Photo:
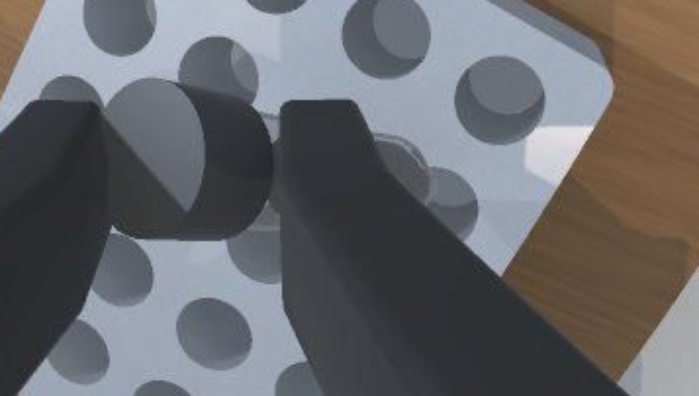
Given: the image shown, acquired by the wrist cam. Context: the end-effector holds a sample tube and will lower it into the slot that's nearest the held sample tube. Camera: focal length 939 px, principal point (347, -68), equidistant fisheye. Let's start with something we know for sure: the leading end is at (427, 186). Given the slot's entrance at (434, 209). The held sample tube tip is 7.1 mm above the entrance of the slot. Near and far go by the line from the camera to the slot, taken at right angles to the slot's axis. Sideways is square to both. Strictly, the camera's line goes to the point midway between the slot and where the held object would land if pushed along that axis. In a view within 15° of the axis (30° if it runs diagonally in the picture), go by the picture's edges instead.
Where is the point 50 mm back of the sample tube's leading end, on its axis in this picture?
(237, 168)
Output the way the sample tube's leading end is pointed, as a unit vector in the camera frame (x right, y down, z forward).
[0.54, 0.26, 0.80]
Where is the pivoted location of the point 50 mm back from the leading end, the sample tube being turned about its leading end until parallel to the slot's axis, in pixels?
(371, 292)
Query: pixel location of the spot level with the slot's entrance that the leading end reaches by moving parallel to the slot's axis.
(433, 175)
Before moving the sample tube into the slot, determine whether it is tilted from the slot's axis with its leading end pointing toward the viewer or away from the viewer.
away
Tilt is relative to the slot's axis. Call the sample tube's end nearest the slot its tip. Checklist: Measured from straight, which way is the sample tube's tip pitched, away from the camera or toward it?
The tip is pitched 5.8° away from the camera.
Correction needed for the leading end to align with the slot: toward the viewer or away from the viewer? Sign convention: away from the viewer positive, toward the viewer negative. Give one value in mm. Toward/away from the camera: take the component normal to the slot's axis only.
5.6
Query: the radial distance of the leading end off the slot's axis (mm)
6.2 mm
